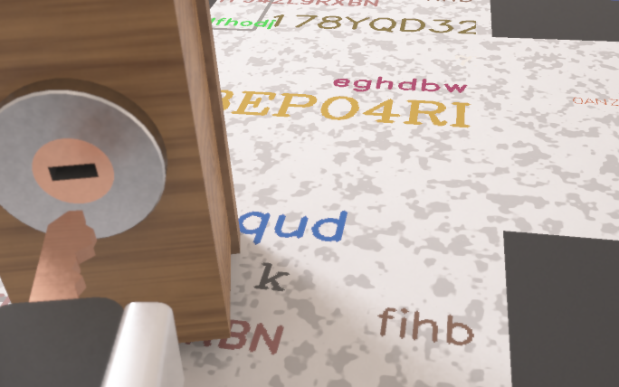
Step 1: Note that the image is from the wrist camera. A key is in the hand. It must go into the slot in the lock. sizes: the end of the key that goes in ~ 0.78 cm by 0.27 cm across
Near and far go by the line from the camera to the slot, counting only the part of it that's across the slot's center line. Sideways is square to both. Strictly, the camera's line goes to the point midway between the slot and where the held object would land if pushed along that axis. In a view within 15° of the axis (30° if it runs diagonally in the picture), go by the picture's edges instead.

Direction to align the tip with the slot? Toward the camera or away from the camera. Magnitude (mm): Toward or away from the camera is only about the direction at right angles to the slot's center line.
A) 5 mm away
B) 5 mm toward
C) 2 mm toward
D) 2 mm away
C
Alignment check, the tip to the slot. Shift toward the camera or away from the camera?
Toward
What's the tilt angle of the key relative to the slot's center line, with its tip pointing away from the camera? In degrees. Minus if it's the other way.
-6
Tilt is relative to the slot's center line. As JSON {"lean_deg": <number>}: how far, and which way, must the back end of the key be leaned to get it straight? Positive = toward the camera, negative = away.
{"lean_deg": 6}
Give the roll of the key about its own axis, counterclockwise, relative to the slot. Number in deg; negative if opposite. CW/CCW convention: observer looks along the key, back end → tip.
-2
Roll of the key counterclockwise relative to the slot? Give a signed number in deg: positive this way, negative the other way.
-2
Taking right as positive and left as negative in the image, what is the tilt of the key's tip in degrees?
-3°
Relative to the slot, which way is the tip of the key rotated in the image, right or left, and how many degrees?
Left, 3 degrees
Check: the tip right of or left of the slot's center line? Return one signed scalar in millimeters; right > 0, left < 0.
3
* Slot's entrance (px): (73,172)
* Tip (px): (77,216)
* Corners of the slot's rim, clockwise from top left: (47,166), (95,162), (99,177), (52,181)
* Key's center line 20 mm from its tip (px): (57,312)
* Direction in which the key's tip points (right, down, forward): [-0.10, -0.69, 0.72]
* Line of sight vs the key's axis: 46°
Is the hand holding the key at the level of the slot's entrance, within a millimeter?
No
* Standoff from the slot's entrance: 9 mm
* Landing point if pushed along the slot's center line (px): (86,183)
